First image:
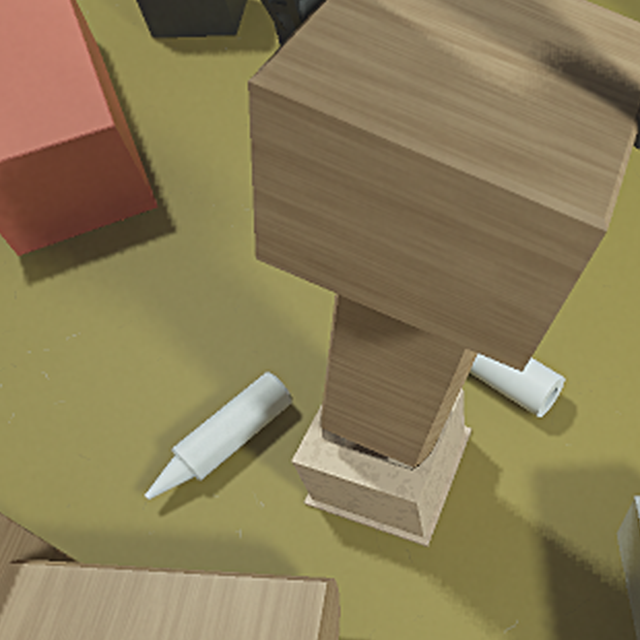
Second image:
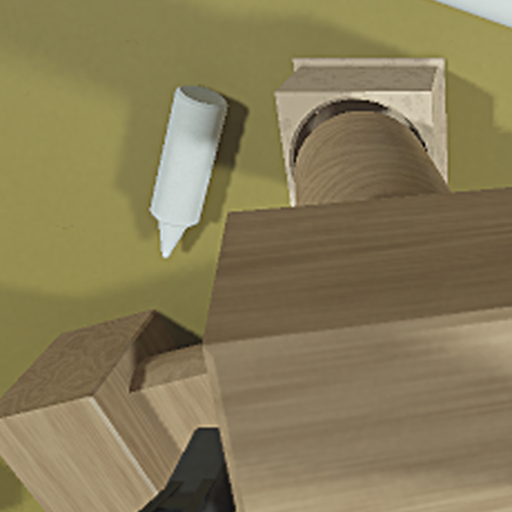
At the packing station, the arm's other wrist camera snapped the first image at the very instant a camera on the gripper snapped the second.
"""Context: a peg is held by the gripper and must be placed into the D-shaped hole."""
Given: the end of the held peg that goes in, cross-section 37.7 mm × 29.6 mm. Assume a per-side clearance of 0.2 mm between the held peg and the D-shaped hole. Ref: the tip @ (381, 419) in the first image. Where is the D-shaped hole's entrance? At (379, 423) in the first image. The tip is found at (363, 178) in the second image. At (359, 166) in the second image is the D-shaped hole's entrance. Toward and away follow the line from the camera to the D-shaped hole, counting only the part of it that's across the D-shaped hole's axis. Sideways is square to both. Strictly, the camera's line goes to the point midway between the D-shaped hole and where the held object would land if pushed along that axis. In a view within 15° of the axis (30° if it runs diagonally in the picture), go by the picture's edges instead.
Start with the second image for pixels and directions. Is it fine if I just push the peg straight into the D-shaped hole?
No. Swing the peg's rear end 11 degrees to the left and 9 degrees away from the viewer, pivoting on its tip. Move the peg 0.23 cm to the left. Then push it straight in.
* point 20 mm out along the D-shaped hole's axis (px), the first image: (372, 392)
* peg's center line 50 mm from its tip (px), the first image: (405, 335)
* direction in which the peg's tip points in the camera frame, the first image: [-0.21, 0.54, 0.82]
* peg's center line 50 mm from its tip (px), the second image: (385, 246)
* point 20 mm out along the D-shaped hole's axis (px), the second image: (348, 192)
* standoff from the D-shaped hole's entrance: 0.63 cm
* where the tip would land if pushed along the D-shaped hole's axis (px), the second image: (366, 170)
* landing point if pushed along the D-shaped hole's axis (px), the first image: (383, 428)
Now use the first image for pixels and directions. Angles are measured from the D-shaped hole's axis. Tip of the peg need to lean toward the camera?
Yes
